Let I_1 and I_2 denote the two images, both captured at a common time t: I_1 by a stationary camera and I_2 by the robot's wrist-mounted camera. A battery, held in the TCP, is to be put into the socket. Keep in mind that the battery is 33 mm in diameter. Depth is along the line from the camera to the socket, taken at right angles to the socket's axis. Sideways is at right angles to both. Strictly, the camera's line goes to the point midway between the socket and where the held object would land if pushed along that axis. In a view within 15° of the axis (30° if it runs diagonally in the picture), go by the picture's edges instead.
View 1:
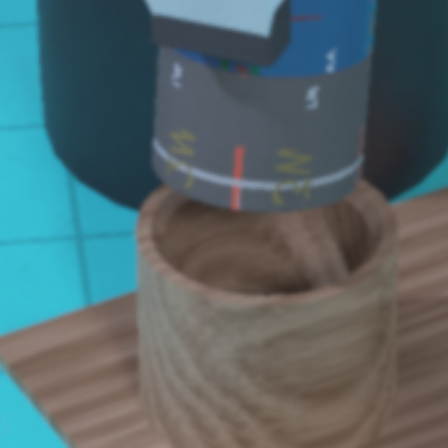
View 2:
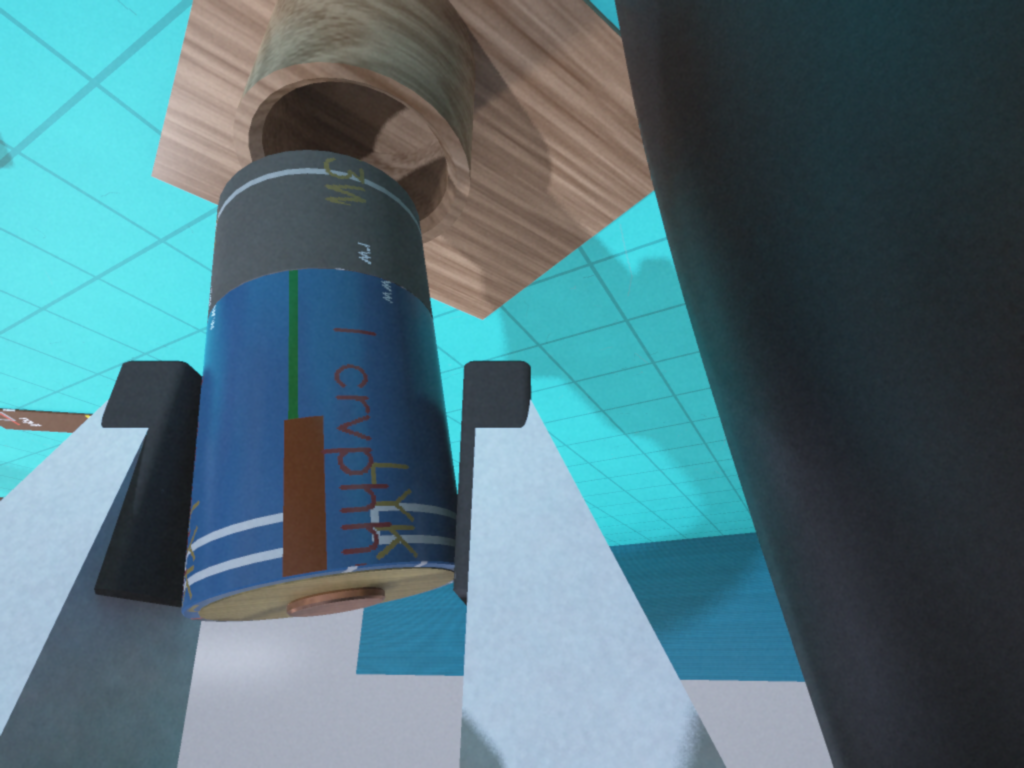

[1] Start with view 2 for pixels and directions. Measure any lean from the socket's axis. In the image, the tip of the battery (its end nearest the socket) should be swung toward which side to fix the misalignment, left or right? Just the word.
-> right

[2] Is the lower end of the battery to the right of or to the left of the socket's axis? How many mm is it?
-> 3.5 mm left
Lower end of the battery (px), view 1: (256, 169)
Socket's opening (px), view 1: (266, 227)
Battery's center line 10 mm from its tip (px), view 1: (260, 111)
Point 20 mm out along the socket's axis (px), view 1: (265, 123)
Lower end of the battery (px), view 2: (325, 228)
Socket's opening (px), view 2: (357, 174)
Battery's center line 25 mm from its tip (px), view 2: (328, 350)
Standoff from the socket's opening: 13.6 mm
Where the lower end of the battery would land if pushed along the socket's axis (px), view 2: (336, 173)
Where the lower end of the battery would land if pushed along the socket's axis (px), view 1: (257, 240)

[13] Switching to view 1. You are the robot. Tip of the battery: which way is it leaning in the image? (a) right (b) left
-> b

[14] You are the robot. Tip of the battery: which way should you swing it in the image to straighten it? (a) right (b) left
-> a

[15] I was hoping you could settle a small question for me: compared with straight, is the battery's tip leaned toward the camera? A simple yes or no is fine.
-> Yes

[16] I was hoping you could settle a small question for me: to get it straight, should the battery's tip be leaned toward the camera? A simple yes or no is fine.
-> No
